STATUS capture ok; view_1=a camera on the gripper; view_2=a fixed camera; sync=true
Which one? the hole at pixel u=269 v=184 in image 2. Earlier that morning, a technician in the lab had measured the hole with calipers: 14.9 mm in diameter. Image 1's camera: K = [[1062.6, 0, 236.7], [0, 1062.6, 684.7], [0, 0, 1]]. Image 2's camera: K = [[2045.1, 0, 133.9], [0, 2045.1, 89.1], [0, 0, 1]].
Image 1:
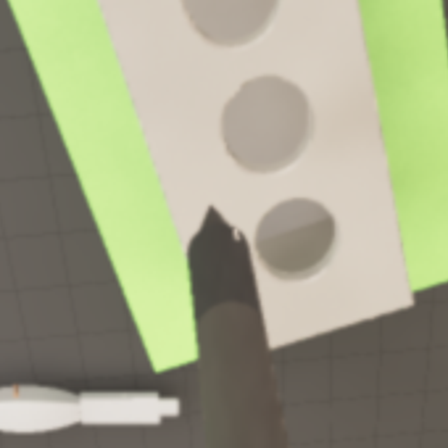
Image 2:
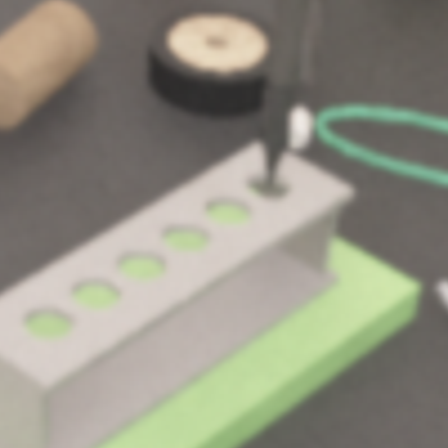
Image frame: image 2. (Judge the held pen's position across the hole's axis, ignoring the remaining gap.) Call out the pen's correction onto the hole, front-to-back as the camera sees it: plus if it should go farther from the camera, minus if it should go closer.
+20.3 mm
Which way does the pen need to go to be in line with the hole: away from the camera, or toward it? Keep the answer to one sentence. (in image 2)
It needs to go away from the camera.
